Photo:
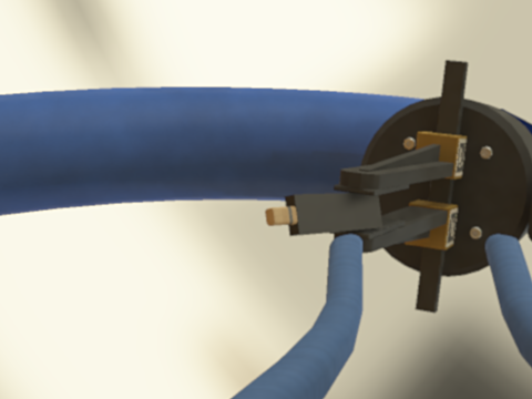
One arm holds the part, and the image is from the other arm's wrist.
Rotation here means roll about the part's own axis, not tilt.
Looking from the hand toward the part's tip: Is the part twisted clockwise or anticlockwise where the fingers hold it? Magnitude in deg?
17° clockwise
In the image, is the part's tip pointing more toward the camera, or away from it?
toward
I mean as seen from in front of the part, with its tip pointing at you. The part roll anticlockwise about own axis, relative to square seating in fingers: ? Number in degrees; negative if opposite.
17
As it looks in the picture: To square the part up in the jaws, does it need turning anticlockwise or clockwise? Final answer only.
clockwise
